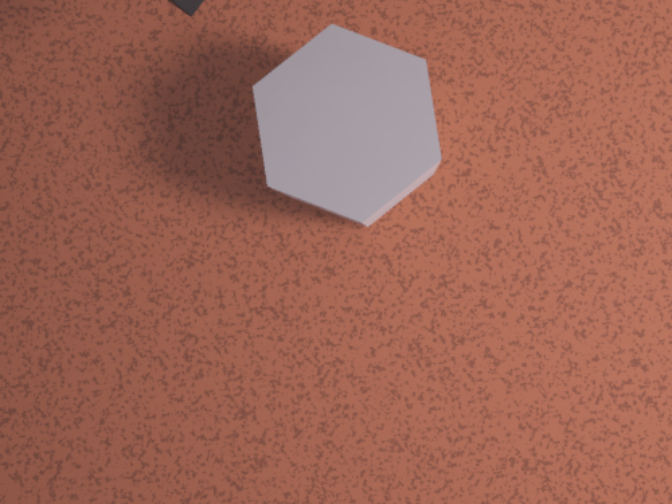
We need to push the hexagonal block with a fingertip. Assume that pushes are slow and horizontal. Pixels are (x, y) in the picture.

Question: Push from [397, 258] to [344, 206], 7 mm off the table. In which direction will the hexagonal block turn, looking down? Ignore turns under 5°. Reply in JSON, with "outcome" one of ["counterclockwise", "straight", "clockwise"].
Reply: {"outcome": "clockwise"}
